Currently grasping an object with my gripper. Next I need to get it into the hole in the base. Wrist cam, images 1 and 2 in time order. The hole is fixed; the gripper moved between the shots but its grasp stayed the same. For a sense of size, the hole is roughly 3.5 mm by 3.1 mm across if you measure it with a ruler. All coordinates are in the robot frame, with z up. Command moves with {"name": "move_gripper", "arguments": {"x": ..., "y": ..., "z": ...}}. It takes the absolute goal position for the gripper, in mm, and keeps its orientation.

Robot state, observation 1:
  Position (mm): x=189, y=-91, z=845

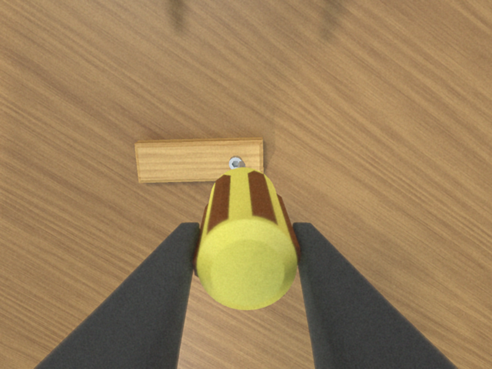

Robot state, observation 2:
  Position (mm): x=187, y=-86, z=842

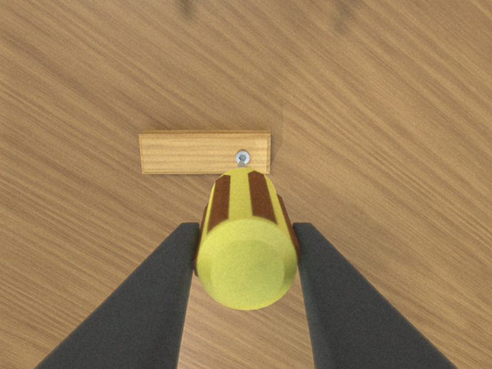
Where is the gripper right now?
x=187, y=-86, z=842
